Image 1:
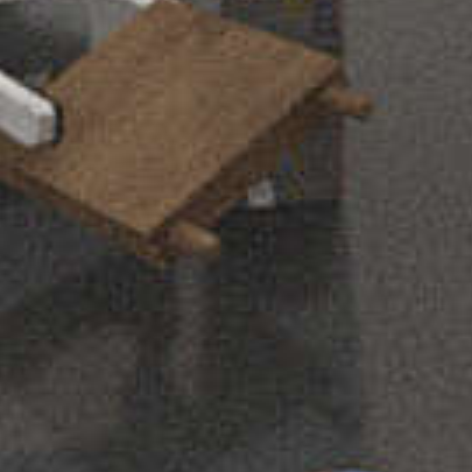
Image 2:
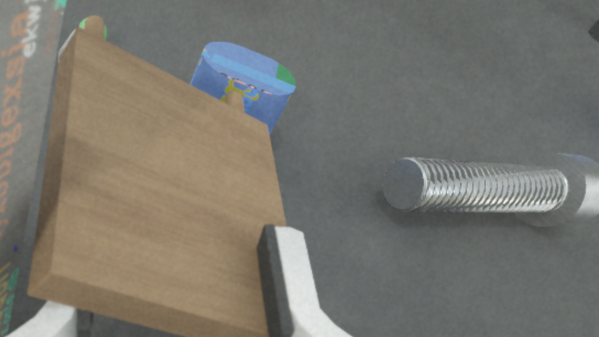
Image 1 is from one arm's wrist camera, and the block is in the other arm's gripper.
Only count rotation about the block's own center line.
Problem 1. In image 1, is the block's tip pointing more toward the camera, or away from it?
Toward

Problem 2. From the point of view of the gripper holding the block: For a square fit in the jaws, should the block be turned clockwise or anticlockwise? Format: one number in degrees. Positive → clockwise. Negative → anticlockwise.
-30

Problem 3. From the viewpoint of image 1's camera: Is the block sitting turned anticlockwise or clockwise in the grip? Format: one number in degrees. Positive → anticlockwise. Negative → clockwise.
30

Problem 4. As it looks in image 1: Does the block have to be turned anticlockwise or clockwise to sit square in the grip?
Clockwise

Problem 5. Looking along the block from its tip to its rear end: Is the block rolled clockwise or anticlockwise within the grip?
Anticlockwise
